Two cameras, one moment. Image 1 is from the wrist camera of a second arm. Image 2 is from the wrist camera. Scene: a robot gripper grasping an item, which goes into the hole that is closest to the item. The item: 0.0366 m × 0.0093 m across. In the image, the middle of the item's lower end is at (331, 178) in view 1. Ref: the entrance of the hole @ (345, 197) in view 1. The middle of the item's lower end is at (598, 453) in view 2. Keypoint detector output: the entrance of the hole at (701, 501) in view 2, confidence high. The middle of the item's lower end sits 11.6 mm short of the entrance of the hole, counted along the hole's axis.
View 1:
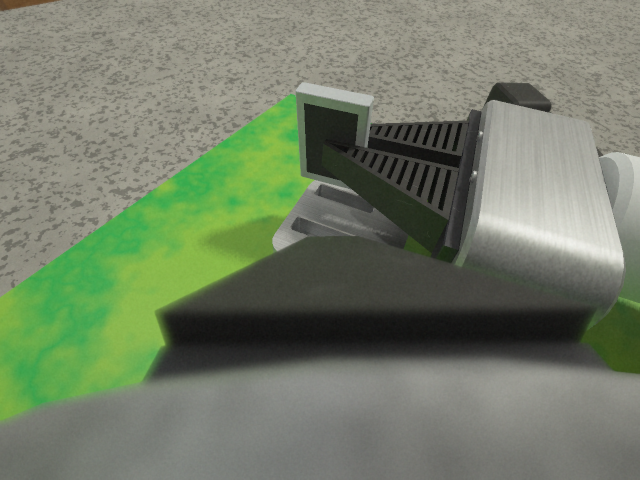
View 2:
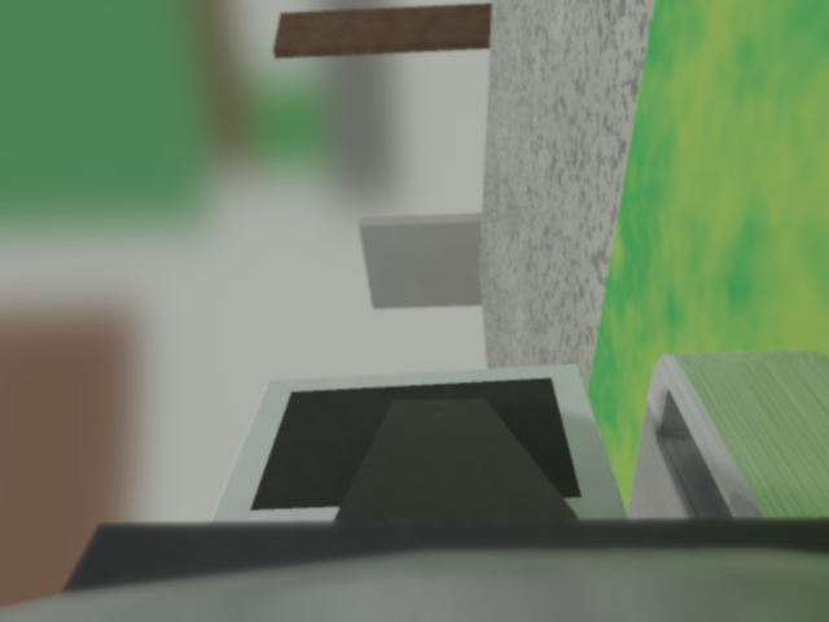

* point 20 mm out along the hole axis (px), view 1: (348, 172)
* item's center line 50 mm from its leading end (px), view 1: (334, 100)
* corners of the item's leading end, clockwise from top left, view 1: (305, 166), (363, 181), (358, 191), (299, 176)
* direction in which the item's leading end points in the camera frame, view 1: [0.00, 0.60, 0.80]
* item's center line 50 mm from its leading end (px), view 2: (268, 468)
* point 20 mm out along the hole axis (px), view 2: (552, 504)
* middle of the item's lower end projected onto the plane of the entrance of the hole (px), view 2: (677, 451)
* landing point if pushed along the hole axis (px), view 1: (330, 193)
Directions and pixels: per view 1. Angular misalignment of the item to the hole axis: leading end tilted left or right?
right
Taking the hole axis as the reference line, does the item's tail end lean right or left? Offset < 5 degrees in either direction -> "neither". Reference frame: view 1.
neither
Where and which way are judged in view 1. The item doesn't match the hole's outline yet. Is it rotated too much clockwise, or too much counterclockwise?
It's rotated too much counterclockwise.
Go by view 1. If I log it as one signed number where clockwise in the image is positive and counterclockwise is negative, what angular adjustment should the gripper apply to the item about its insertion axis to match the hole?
3°
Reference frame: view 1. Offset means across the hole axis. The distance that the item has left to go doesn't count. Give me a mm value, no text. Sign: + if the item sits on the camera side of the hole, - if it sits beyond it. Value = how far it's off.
-2.7
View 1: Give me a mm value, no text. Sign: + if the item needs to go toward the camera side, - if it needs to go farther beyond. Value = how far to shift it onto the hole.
2.7
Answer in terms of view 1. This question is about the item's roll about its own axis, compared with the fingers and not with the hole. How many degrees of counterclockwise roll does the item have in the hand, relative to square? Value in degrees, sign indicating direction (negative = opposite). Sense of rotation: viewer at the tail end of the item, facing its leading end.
1
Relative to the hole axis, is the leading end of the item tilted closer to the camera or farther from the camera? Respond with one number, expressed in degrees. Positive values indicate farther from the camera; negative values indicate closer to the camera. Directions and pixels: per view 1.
2
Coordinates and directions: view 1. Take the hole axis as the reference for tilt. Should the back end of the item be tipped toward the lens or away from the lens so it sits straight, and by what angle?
Away from the lens, 2°
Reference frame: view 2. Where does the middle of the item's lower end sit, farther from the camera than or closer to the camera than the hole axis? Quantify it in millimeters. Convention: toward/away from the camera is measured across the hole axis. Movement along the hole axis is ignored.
farther, 7.1 mm
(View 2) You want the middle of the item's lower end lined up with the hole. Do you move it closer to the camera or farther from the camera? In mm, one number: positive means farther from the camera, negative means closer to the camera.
-7.1
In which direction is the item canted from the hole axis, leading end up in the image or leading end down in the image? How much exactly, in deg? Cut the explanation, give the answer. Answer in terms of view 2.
up, 1 degree
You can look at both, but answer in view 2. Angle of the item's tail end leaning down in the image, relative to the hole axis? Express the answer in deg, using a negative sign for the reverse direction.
1
